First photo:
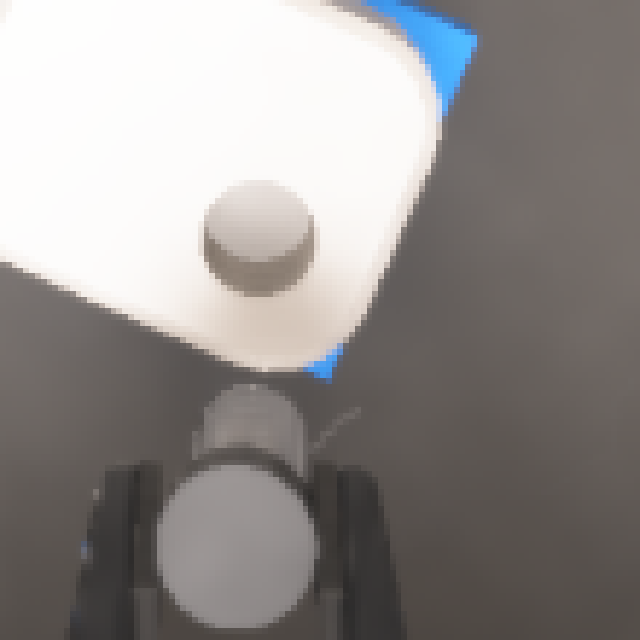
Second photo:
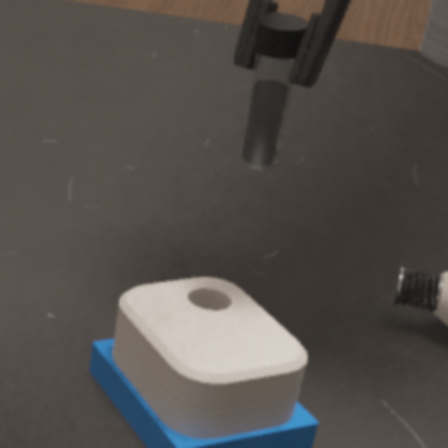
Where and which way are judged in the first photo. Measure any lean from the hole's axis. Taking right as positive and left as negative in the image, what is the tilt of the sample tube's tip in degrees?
2°

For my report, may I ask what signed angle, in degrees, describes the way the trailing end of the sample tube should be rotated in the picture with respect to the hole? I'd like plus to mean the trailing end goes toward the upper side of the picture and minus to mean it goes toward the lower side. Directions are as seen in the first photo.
-5°

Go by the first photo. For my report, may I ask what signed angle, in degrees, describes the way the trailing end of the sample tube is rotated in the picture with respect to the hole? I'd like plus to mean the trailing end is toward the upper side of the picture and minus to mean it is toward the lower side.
+5°

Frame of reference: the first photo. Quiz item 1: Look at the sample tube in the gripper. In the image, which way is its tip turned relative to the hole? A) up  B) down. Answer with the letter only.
B

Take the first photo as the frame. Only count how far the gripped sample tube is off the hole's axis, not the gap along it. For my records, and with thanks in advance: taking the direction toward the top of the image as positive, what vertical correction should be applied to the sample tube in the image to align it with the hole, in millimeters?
+9 mm

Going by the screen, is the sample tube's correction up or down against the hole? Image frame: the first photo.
The correction is up on the screen.

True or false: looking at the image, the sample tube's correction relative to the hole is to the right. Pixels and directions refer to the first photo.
True

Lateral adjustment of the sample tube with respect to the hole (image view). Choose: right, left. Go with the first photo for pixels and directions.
Right
